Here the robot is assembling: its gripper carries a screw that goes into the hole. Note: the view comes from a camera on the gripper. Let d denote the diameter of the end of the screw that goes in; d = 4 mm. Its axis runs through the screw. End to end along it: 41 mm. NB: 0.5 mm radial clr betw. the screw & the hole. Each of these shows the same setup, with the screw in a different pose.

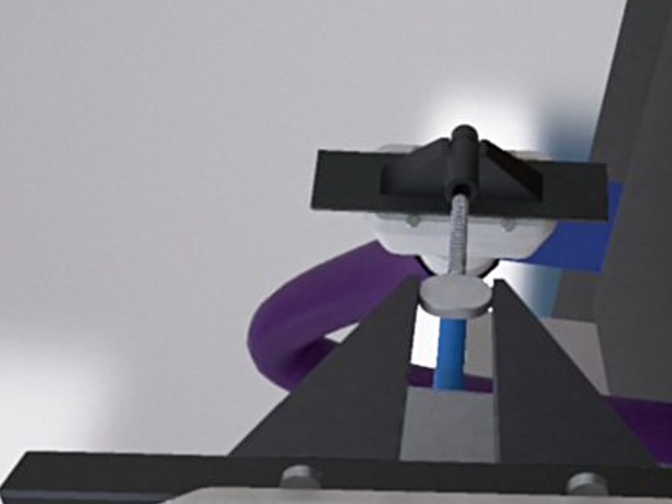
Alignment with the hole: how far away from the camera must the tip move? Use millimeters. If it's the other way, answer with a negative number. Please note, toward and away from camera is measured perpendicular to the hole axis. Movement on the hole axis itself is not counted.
-1
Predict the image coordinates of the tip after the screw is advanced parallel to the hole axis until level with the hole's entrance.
x=460, y=195

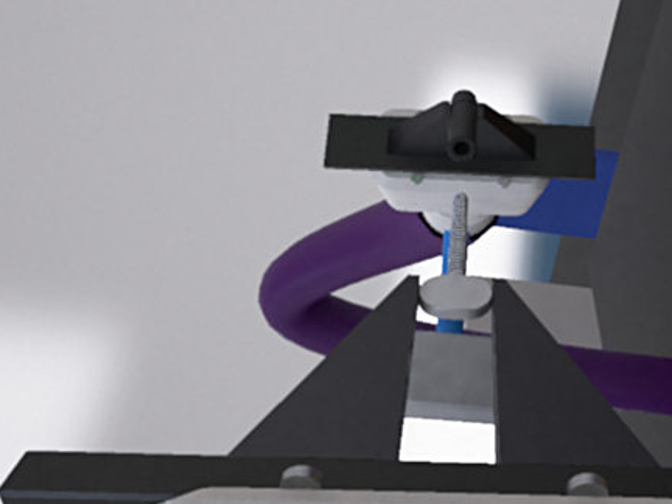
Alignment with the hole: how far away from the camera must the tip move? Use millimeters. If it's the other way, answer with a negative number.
0
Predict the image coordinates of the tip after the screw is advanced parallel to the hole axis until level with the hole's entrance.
x=462, y=149

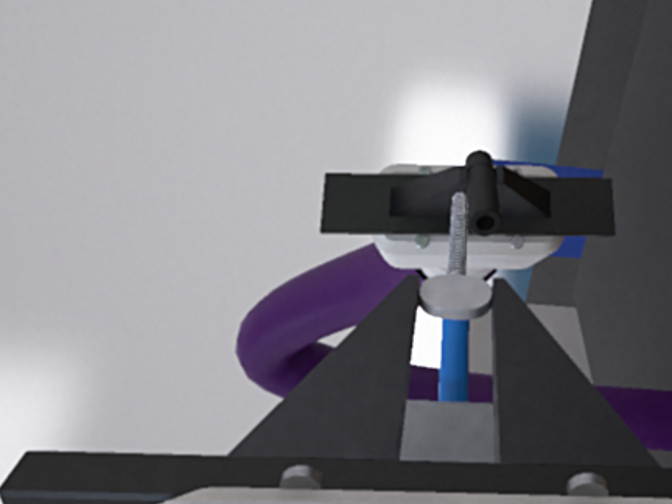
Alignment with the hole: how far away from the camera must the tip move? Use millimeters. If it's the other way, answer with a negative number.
8
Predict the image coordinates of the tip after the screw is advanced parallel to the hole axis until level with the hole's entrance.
x=460, y=198

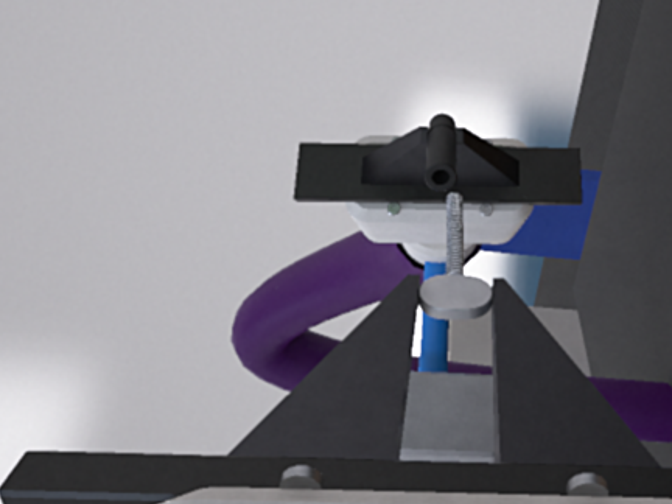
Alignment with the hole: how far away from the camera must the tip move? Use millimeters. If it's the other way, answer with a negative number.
0
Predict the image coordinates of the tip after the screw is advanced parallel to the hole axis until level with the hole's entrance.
x=454, y=176

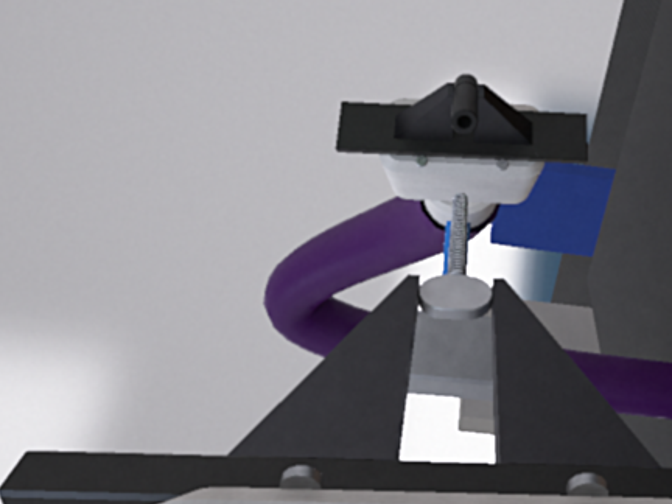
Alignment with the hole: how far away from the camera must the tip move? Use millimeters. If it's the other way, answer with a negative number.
0
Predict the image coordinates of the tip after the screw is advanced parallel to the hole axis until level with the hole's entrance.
x=464, y=122

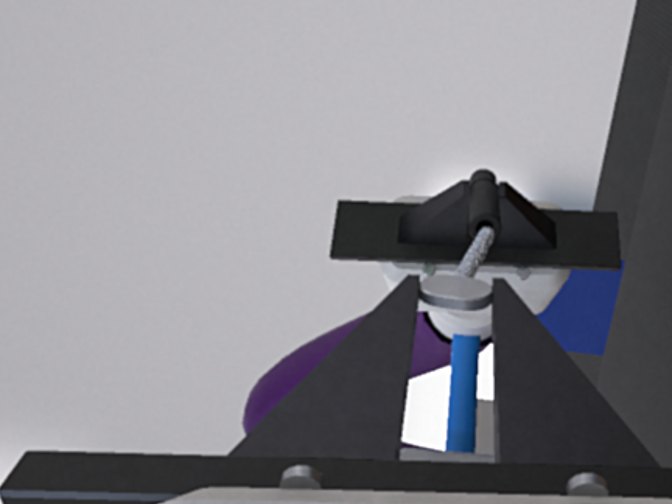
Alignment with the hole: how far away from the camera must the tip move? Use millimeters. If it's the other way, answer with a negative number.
2
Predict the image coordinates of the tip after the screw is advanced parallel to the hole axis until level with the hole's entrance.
x=486, y=222

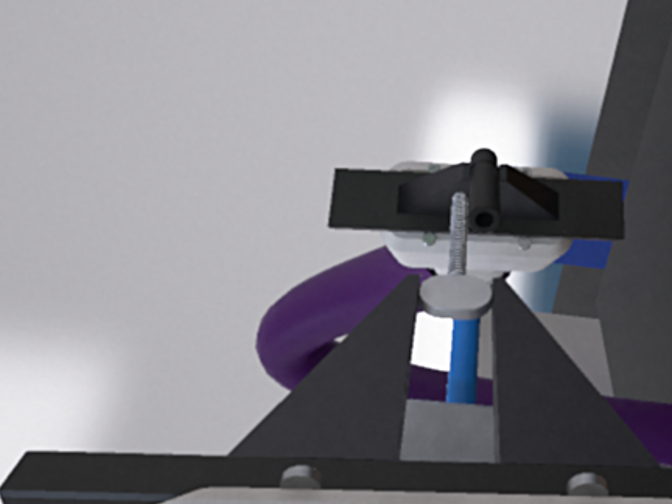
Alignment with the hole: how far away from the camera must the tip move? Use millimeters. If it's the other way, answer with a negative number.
7
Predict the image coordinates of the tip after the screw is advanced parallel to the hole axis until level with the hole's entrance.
x=460, y=198
